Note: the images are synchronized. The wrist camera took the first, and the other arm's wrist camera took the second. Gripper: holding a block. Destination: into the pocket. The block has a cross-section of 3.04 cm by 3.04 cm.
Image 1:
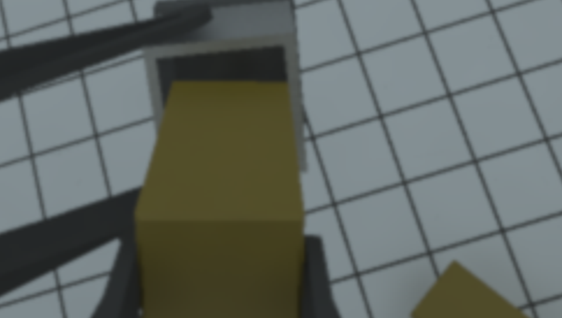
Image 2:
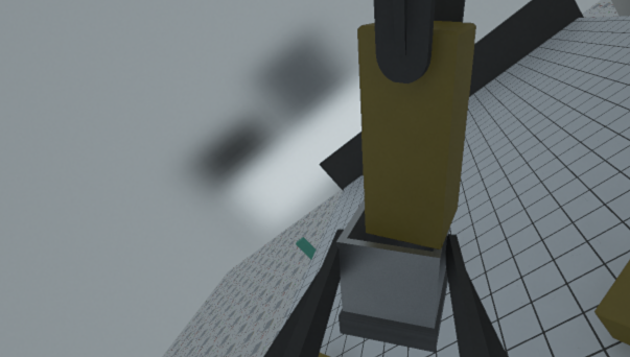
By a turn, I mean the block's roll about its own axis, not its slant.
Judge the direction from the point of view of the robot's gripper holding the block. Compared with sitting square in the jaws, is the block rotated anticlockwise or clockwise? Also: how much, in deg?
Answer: Anticlockwise, 3°
